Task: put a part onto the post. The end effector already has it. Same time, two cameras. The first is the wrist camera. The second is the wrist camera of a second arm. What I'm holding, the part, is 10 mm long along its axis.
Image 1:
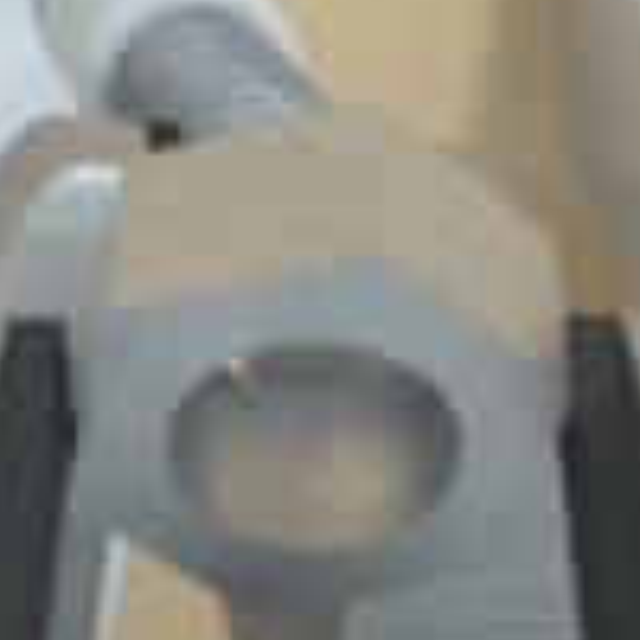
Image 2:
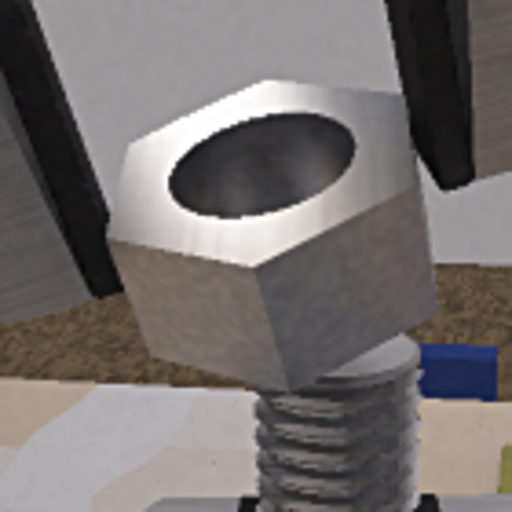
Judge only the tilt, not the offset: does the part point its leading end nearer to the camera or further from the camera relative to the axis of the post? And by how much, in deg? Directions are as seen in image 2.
Further, 21 degrees
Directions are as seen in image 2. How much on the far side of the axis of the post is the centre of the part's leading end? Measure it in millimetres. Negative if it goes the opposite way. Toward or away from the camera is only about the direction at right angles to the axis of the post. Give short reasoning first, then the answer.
Image 2: leading end at (294, 285), post at (336, 347)
Image 1: leading end at (313, 290), post at (343, 297)
Let g be the gap along the axis, d the offset away from image 2's camera, and s the offset to the right in image 2
s ≈ -2.7 mm
In image 2 it looks 4.3 mm out along the axis: 0.94 g + 0.34 d + 0.01 s = 4.3
In image 1 it looks -1.0 mm out along the axis: 0.45 g - 0.68 d + 0.58 s = -1.0
Solving: g = 4.0 mm, d = 1.8 mm
Answer: 1.8
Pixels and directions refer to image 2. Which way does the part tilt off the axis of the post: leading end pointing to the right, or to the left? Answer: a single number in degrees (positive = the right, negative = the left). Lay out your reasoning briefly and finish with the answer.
Leading end at (294, 285)
10 mm back along its center line: (261, 164)
If it were straight, that would be at (290, 141)
The difference has a component of 28.2 px to the left
At about 15.39 px/mm, that's 28.2 / 15.39 = 1.8 mm
Its back end leans asin(1.8 / 10) = 10° that way, so its leading end points to the right
Answer: 10
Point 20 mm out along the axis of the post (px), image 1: (475, 485)
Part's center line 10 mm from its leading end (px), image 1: (313, 447)
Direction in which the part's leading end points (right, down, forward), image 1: [0.07, -0.59, 0.80]
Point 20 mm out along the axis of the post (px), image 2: (330, 53)
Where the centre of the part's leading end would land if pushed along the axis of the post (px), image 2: (296, 339)
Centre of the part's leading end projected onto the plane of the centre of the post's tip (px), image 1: (292, 259)
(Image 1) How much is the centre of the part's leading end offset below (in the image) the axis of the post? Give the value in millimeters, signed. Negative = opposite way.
-2.1
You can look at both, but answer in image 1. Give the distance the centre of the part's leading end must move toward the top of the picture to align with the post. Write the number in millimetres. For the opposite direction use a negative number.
-2.1
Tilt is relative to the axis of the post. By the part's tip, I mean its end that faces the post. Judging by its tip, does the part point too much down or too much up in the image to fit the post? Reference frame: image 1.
up
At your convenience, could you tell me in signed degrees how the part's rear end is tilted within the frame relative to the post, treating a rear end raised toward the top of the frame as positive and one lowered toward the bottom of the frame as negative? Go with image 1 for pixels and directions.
-19°
